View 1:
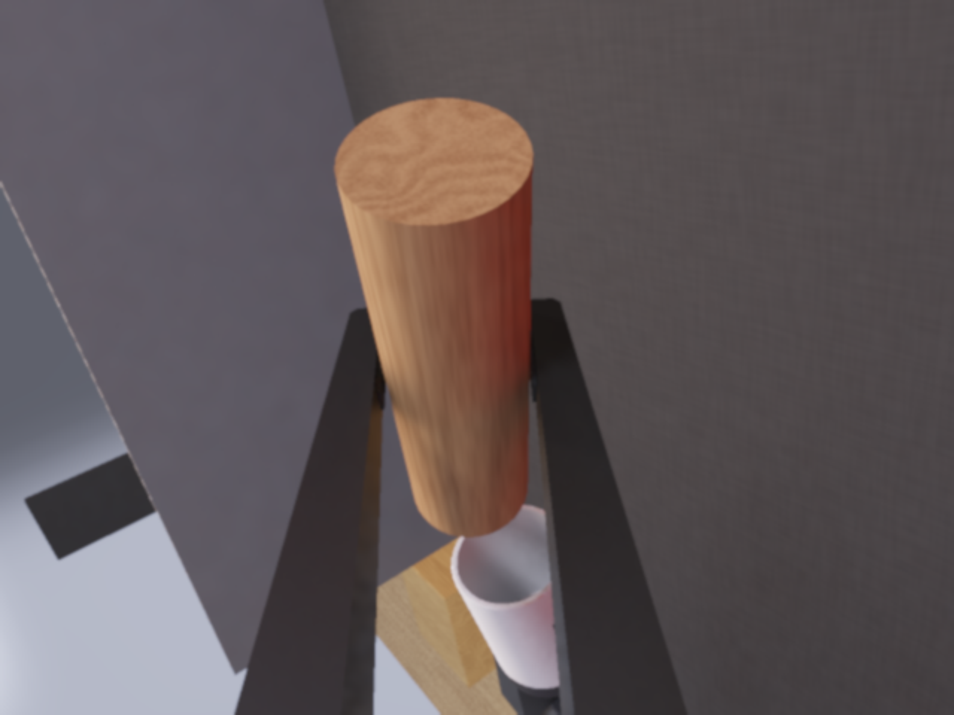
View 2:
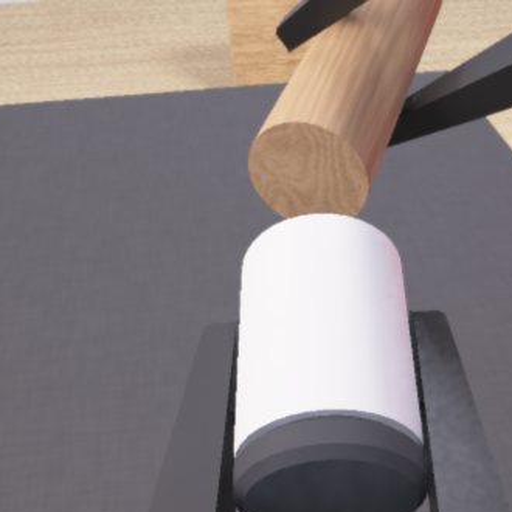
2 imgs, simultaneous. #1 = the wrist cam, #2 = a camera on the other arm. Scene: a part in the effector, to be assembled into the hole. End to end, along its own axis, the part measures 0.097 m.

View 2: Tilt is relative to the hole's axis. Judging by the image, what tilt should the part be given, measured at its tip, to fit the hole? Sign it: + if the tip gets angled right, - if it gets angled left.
17°

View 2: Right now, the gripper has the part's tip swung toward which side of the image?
Left

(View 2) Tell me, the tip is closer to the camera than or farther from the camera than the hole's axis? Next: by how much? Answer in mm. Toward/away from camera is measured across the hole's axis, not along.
1 mm closer

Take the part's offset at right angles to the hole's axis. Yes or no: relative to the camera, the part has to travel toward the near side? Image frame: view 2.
No

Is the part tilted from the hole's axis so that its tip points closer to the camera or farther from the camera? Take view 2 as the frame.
Closer
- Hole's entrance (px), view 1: (509,553)
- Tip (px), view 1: (470,483)
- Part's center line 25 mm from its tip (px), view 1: (464,428)
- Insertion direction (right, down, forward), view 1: [0.27, 0.73, 0.63]
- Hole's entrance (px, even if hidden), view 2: (322,272)
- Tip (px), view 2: (307,177)
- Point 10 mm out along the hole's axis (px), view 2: (321,238)
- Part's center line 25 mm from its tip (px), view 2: (336,117)
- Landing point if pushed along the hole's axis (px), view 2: (310,270)
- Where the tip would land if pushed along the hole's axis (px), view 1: (501,550)

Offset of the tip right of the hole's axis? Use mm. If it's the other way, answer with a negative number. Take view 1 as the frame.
-2

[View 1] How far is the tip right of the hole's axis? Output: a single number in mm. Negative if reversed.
-2
